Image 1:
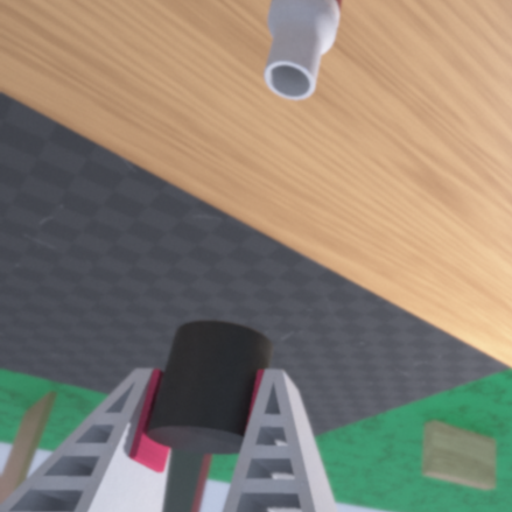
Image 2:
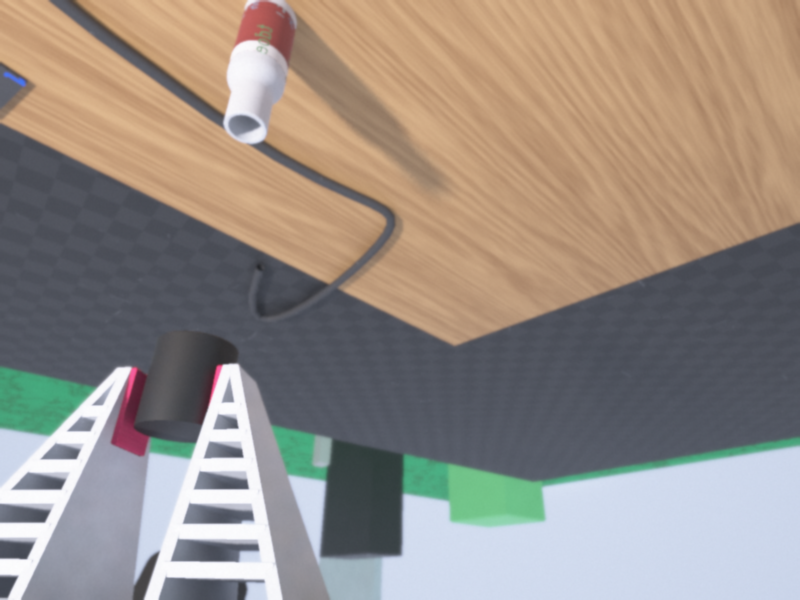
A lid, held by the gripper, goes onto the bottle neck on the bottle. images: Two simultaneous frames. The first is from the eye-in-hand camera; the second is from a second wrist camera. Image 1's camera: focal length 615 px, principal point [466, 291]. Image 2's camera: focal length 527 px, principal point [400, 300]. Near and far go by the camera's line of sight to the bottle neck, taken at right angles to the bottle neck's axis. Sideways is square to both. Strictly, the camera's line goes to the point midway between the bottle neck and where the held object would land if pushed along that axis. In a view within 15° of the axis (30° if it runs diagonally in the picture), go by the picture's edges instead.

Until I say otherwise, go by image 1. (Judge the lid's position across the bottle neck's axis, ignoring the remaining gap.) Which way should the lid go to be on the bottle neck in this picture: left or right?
right
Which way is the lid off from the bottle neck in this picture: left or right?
left
